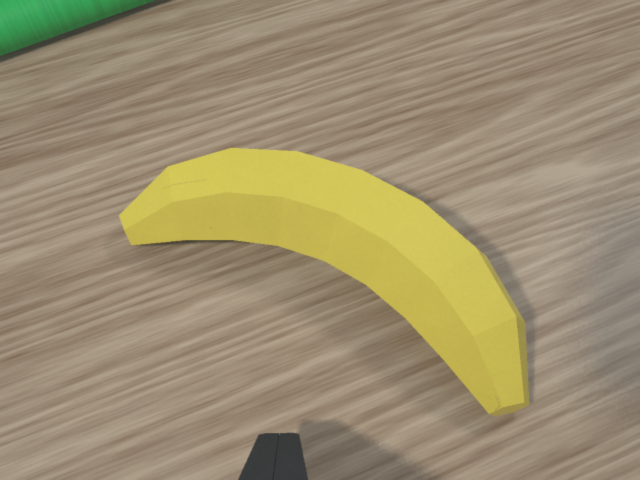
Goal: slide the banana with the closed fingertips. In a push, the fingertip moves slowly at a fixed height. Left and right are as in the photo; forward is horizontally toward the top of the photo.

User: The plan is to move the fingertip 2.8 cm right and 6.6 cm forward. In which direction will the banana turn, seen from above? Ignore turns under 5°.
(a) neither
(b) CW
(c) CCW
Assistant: c
